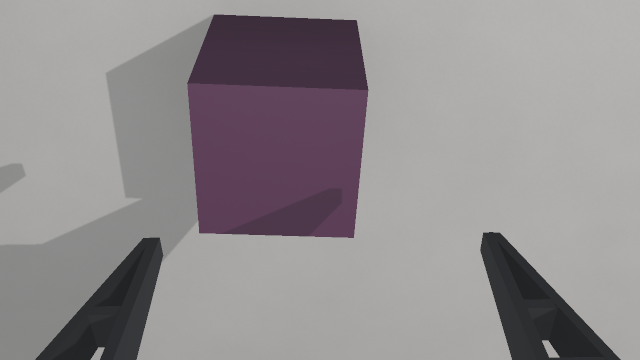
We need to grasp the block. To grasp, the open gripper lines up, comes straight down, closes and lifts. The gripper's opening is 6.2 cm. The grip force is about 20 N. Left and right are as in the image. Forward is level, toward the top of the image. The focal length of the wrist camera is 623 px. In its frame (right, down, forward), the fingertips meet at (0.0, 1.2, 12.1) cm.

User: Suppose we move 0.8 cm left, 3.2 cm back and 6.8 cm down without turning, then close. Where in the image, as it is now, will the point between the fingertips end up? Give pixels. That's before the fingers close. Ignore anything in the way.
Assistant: (293, 181)

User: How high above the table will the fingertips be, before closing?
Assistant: 2.0 cm

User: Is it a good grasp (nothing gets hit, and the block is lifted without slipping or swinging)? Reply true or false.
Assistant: true

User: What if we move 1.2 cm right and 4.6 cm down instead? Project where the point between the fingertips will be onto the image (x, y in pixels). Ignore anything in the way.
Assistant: (364, 126)

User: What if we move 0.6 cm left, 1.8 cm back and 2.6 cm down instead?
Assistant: (294, 231)

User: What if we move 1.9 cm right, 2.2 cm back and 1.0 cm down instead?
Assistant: (405, 290)

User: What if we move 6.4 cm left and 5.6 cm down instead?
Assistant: (80, 110)
